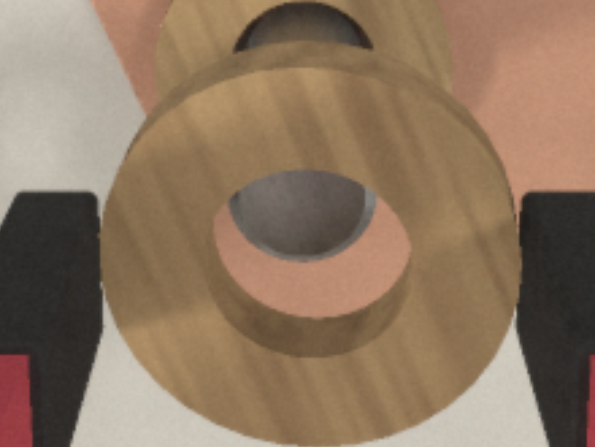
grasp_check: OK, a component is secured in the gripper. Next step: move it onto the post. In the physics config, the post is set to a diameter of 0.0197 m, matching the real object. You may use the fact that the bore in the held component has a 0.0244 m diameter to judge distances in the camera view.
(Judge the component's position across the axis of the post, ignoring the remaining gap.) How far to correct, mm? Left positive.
1.4 mm
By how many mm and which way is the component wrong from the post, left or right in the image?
1.4 mm right
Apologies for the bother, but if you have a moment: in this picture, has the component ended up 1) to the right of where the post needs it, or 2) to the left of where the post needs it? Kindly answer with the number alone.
1
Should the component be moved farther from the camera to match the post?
Yes
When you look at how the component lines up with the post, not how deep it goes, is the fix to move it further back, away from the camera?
Yes
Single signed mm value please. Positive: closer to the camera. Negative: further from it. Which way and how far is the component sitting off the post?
1.2
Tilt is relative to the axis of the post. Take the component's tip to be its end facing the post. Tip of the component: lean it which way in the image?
Left
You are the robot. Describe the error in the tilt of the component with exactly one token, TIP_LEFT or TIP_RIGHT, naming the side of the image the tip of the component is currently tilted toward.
TIP_RIGHT
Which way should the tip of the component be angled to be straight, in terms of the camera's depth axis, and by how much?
Away from the camera, 3°
